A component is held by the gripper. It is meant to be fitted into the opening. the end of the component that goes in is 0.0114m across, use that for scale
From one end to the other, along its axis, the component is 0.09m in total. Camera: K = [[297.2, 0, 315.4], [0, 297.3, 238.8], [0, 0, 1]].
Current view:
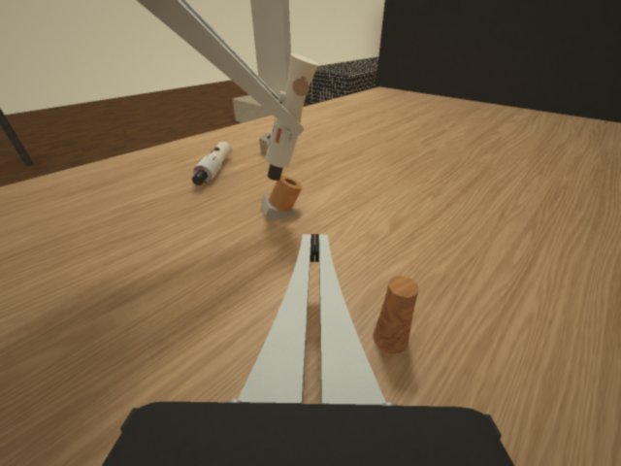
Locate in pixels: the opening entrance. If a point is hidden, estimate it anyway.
[290, 181]
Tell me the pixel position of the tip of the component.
[273, 177]
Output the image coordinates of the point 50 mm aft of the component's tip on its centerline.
[289, 118]
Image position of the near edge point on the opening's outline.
[290, 183]
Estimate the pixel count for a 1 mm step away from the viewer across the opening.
0.3
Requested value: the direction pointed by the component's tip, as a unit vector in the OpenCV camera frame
[-0.31, 0.75, 0.58]
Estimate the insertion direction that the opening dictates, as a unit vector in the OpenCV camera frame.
[-0.44, 0.79, 0.43]
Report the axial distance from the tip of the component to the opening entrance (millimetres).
1.3 mm
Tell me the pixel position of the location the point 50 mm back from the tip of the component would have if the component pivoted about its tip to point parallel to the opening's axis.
[298, 120]
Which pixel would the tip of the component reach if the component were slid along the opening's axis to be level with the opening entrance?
[273, 178]
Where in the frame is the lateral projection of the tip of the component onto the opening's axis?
[291, 180]
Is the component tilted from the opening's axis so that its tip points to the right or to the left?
Right
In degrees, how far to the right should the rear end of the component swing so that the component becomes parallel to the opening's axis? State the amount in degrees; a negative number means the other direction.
8
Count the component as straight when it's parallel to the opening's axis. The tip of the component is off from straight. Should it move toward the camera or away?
toward
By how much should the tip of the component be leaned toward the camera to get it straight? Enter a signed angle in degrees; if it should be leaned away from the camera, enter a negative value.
9°
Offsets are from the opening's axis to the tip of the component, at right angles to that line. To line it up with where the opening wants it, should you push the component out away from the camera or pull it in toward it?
Push out
